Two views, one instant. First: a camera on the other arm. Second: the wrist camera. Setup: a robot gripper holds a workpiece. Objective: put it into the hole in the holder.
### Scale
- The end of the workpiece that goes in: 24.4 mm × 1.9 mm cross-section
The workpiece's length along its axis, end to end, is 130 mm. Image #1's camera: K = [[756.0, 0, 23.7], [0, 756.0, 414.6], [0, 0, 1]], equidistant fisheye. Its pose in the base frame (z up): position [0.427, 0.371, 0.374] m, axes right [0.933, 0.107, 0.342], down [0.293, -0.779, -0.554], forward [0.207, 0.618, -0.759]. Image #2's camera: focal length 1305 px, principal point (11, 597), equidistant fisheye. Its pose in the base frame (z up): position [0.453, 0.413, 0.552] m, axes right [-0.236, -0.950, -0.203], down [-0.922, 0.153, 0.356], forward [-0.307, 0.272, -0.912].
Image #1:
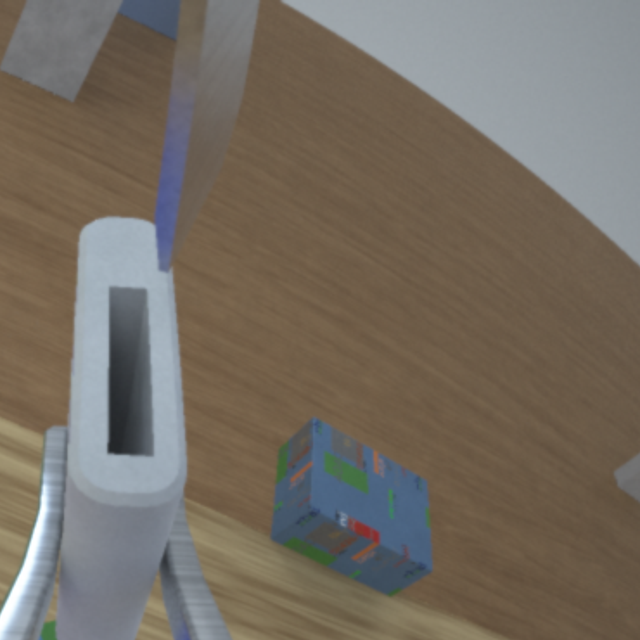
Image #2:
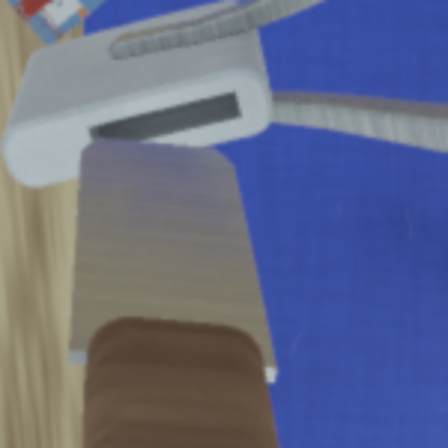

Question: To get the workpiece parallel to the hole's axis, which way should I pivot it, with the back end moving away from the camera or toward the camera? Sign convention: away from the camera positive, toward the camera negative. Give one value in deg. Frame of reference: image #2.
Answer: 0

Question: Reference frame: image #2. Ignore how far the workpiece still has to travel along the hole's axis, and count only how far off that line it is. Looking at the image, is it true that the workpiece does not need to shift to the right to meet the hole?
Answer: No

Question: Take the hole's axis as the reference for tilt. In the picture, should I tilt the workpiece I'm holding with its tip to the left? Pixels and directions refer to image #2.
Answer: No

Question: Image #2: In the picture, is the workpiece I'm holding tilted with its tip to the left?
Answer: Yes

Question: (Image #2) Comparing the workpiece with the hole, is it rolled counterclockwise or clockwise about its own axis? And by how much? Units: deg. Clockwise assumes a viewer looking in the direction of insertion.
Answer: Clockwise, 21 deg

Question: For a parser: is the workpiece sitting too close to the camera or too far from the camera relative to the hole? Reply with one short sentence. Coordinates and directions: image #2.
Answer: It is too close to the camera.

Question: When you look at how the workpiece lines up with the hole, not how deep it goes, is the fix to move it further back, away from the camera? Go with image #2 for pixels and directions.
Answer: Yes
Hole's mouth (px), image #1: (129, 362)
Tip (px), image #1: (193, 214)
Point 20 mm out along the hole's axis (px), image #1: (147, 233)
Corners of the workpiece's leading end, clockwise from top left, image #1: (213, 165), (221, 168), (168, 273), (158, 270)
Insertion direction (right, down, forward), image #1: [0.01, 0.62, 0.78]
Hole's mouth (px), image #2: (164, 121)
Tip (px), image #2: (155, 145)
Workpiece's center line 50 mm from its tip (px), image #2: (166, 280)
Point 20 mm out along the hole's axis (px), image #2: (163, 162)
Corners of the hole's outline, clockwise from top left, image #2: (87, 127), (235, 91), (242, 117), (95, 152)
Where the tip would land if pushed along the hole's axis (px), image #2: (156, 100)
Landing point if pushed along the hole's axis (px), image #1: (165, 363)

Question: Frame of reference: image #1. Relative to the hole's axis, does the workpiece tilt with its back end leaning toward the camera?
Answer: Yes
